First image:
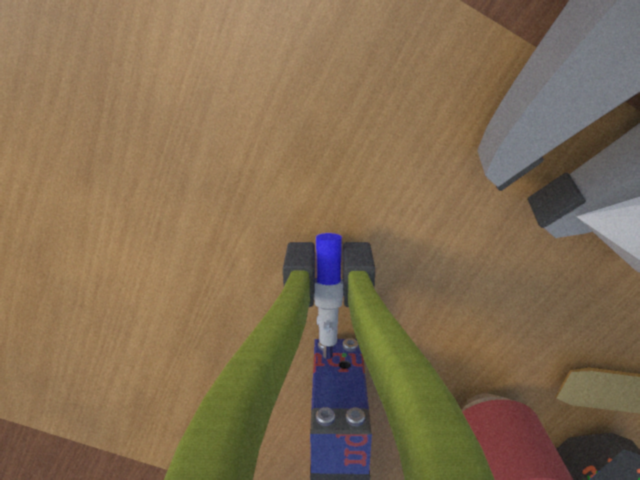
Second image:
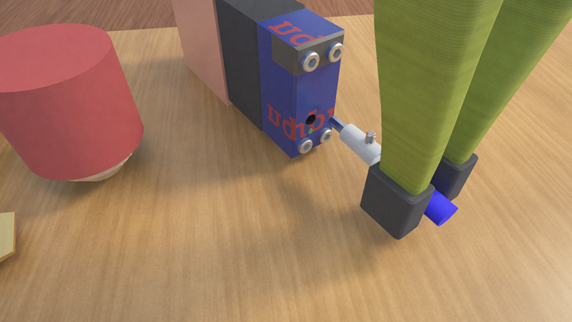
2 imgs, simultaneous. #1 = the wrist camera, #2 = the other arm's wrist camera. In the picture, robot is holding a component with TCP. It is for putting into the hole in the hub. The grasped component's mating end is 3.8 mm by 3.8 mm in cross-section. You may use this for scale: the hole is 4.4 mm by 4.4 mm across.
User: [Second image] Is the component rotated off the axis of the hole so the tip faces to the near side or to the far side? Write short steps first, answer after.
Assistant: If it were straight, the component would be seen about 57° from end-on
It's seen about 58° from end-on
Its rear end leans 58 - 57 = 1° to the far side, so its tip points to the near side
=> Near side
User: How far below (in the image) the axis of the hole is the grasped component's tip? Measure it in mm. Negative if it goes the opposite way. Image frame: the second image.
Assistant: -4.9
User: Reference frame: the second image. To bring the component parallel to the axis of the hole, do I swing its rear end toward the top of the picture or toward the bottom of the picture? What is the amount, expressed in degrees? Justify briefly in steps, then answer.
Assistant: Tip at (331, 119)
50 mm back along its center line: (443, 213)
If it were straight, that would be at (446, 209)
The difference has a component of 4.9 px toward the bottom of the picture
At about 3.53 px/mm, that's 4.9 / 3.53 = 1.4 mm
Its rear end leans asin(1.4 / 50) = 2° that way, so its tip points toward the top of the picture
=> 2 deg up
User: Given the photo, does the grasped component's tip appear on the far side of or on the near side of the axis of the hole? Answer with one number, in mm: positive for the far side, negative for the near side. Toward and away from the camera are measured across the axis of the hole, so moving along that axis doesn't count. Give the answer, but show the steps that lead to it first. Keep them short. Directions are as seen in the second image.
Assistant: The second image: tip at (331, 119), hole at (310, 120)
The first image: tip at (328, 356), hole at (344, 364)
Let g be the gap along the axis, d the offset away from the second image's camera, and s the offset downward in the second image
s ≈ -4.9 mm
In the second image it looks 5.7 mm out along the axis: 0.81 g + 0.58 d + 0.01 s = 5.7
In the first image it looks -6.5 mm across the axis (right is positive): -0.69 d + 0.72 s = -6.5
Solving: g = 4.0 mm, d = 4.3 mm
=> 4.3
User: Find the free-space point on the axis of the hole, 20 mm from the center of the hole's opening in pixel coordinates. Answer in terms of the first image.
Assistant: (345, 324)
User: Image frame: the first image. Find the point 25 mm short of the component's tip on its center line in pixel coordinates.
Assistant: (328, 302)
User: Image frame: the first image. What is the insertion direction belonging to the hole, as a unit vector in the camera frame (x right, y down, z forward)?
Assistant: [0.01, 0.90, 0.44]
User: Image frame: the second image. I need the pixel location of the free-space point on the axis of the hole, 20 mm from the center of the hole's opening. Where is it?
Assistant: (348, 151)
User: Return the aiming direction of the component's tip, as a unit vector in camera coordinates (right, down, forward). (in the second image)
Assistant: [-0.58, -0.61, 0.54]
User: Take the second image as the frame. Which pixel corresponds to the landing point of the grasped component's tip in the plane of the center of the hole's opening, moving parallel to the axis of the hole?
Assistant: (324, 113)
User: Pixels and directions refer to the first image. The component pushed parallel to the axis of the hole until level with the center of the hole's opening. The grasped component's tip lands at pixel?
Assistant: (328, 364)
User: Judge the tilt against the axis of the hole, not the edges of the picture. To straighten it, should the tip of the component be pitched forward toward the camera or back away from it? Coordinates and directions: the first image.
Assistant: The tip should be pitched back away from the camera.
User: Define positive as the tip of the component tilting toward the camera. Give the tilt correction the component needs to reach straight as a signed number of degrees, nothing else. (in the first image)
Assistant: -2
